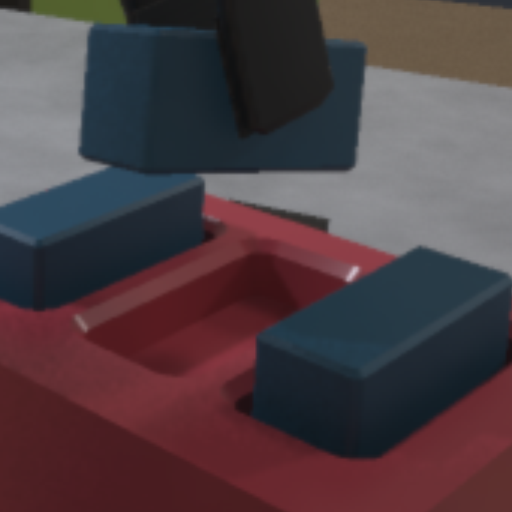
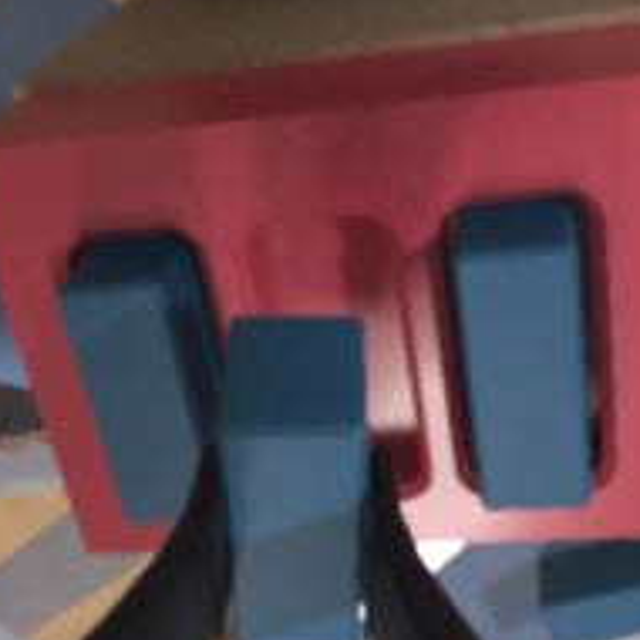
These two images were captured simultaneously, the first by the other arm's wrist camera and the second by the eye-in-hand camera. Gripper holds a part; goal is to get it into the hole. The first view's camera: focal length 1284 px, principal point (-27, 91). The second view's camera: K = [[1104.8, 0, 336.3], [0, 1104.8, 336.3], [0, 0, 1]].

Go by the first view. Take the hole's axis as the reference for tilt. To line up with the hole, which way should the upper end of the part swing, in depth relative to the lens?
Toward the lens
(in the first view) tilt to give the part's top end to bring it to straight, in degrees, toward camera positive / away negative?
+13°
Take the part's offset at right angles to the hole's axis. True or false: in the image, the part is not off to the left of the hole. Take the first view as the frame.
False
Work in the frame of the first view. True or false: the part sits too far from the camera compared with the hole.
False
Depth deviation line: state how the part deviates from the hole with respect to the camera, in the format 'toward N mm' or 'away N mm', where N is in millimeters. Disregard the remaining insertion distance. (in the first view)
toward 3.7 mm
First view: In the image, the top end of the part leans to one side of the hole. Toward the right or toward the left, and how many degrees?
Toward the right, 2°
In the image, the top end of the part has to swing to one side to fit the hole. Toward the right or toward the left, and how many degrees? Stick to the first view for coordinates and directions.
Toward the left, 2°
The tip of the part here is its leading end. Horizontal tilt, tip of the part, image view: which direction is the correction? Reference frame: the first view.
Right
